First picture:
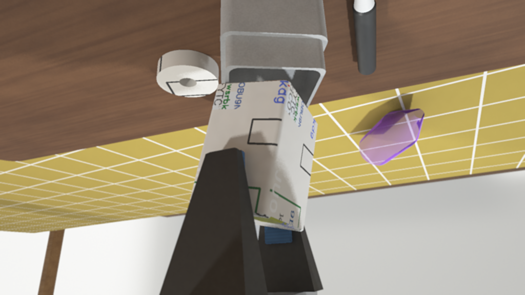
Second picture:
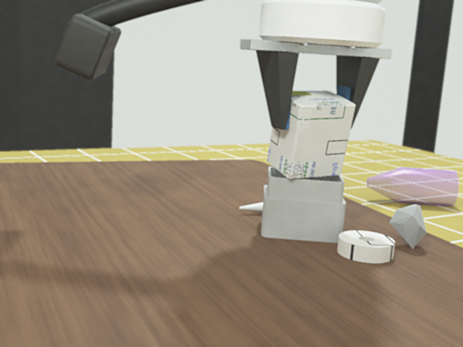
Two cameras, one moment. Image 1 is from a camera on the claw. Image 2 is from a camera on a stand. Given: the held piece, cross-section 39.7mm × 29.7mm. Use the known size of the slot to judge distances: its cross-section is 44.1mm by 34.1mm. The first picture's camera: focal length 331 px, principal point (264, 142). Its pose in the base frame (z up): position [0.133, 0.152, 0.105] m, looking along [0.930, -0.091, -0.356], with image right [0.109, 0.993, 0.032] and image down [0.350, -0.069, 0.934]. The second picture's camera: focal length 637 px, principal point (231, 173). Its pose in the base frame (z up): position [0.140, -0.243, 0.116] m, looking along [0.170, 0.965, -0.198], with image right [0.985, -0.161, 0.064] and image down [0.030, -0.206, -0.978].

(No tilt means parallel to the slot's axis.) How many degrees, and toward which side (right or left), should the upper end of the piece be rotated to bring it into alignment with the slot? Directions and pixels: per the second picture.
5.0° to the left
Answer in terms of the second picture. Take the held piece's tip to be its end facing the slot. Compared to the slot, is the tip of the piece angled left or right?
Left.
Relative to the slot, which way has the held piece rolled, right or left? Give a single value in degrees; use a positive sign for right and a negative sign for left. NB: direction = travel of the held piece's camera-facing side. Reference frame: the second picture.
29.6
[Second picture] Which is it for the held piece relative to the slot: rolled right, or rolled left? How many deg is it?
29.6° right
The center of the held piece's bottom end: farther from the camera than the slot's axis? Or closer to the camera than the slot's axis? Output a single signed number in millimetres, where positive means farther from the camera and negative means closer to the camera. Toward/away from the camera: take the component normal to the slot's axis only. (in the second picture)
0.5
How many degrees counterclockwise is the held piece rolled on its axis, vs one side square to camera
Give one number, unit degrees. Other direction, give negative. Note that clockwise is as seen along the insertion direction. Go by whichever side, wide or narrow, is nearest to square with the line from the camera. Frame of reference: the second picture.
35.3
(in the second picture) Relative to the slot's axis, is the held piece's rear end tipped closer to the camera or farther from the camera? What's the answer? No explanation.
closer
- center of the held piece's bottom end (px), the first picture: (271, 105)
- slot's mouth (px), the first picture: (269, 98)
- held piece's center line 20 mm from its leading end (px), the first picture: (263, 150)
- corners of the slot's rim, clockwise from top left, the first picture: (229, 67), (323, 70), (298, 121), (228, 120)
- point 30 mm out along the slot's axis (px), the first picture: (272, 167)
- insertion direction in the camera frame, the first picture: [-0.03, -0.93, 0.36]
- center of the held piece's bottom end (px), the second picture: (303, 168)
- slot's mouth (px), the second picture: (305, 174)
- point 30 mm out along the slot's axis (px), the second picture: (309, 127)
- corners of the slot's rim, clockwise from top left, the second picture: (270, 166), (336, 171), (342, 182), (270, 176)
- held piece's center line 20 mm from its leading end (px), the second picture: (308, 139)
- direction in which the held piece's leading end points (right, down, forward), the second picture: [-0.12, 0.91, 0.39]
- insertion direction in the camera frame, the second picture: [-0.06, 0.98, 0.20]
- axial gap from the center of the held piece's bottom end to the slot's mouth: 3.7 mm
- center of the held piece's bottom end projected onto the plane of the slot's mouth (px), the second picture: (303, 173)
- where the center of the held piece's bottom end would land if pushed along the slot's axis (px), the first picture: (271, 97)
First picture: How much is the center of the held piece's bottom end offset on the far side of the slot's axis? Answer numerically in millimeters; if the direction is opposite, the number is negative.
-1.2
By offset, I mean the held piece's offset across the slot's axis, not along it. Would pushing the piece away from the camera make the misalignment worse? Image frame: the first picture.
No
